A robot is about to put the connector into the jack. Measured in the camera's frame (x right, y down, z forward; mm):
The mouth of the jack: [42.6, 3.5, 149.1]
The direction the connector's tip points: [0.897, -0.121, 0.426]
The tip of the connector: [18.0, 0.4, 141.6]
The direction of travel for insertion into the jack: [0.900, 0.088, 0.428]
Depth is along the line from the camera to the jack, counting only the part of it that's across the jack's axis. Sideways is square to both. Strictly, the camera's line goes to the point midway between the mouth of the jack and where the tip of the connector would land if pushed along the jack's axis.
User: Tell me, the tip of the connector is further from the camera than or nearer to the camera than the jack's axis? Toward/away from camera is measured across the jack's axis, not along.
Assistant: Further

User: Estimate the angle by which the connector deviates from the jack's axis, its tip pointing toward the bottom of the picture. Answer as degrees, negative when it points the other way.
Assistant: -12.0

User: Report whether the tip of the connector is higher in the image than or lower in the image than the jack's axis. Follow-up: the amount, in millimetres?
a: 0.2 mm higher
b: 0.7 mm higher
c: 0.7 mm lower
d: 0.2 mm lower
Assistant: b
